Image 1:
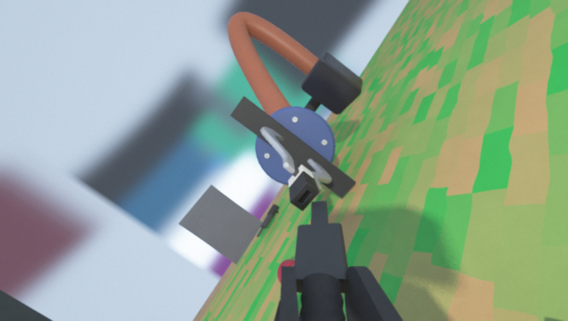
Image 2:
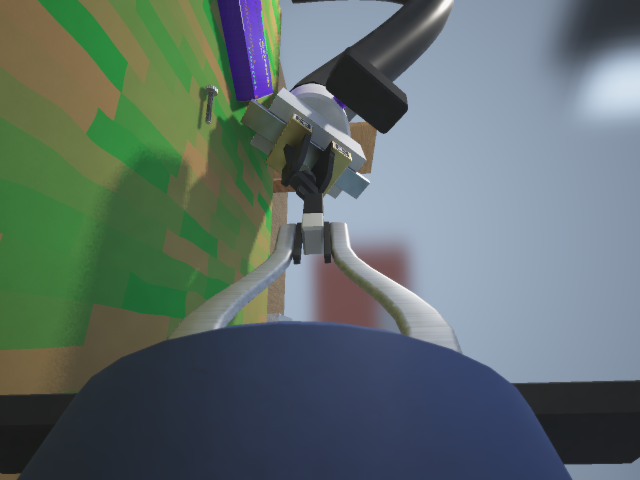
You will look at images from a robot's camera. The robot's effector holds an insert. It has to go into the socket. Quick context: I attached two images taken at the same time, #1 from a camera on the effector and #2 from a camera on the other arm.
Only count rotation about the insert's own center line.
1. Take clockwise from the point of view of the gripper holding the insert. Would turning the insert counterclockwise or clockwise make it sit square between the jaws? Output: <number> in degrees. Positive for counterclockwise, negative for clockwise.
-11
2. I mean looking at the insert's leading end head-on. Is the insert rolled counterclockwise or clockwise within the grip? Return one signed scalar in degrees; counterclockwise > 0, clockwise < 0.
-11
